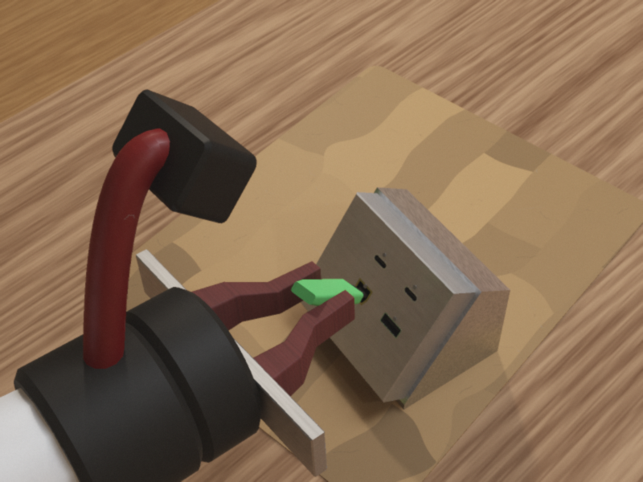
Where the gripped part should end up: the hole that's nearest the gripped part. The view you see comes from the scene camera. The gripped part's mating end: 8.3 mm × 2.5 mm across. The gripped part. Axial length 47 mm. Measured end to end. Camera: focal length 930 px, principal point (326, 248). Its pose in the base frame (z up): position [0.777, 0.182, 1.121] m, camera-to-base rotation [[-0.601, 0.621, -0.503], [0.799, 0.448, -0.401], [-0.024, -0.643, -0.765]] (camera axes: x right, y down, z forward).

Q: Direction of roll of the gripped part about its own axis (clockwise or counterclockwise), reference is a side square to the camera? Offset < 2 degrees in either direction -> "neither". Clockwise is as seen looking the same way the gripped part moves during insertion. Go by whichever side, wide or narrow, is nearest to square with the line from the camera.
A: clockwise
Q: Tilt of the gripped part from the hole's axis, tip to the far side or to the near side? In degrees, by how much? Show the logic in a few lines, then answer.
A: Tip at (357, 291)
30 mm back along its center line: (324, 292)
If it were straight, that would be at (309, 293)
The difference has a component of 13.3 px to the near side
At about 1.71 px/mm, that's 13.3 / 1.71 = 7.8 mm
Its rear end leans asin(7.8 / 30) = 15° that way, so its tip points to the far side
So: 15 degrees to the far side
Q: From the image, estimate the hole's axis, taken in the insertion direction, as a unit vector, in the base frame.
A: [-0.78, 0.27, -0.56]
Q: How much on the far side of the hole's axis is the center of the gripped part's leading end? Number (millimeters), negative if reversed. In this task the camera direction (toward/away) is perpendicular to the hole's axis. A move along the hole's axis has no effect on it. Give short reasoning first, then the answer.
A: Tip at (357, 291), hole at (410, 294)
Gap along the axis ≈ 31.5 mm
Pushed straight in, it lands at (403, 288)
Its miss has a component of 6.8 px to the far side
Scale that way ≈ 1.68 px/mm
Offset = 6.8 / 1.68 = 4.0 mm
So: 4.0
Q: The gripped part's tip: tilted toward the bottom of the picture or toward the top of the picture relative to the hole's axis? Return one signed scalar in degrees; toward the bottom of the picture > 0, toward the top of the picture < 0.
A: 0
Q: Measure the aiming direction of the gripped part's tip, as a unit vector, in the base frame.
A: [-0.72, 0.05, -0.69]
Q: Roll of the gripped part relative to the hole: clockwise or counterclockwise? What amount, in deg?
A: 8 degrees counterclockwise
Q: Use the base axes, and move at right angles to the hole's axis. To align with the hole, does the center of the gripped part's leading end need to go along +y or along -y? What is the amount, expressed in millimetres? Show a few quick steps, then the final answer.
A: Move toward the bottom of the picture ≈ 2.7 mm, along [0.61, 0.51, -0.60]
Move to the far side ≈ -4.1 mm, along [0.13, -0.82, -0.56]
y: 2.7 × 0.51 + -4.1 × -0.82 = 4.7 mm
So: 4.7 mm +y
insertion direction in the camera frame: [0.70, 0.00, 0.72]
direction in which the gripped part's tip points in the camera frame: [0.49, 0.02, 0.87]
